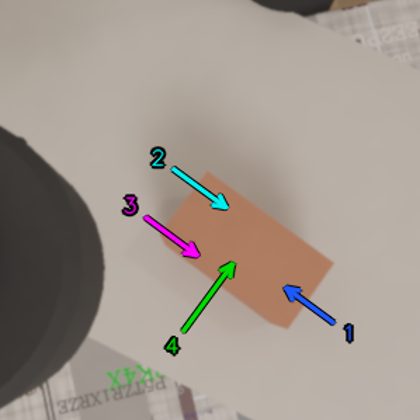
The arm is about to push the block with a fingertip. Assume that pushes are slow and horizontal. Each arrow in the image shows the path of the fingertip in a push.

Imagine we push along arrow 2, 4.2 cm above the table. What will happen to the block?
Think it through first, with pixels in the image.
The push goes from [173, 169] to [225, 207].
In the image, it goes mostly right.
The center of mass is at [241, 253].
The push's line passes above the center of mass.
Pushing right, above the center of mass, turns it clockwise.
Answer: It slides, and turns clockwise by about 5° (seen from above).
